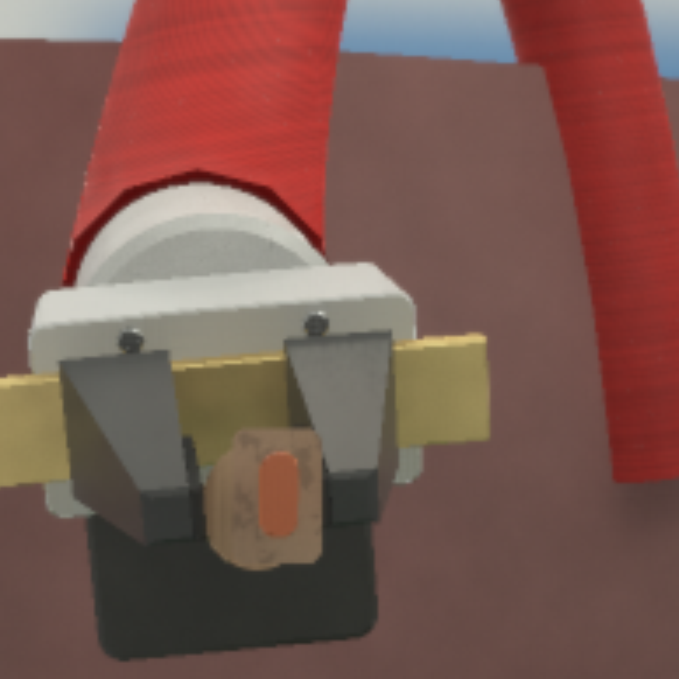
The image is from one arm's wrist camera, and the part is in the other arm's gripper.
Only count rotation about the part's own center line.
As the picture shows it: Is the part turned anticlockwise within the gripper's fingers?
No
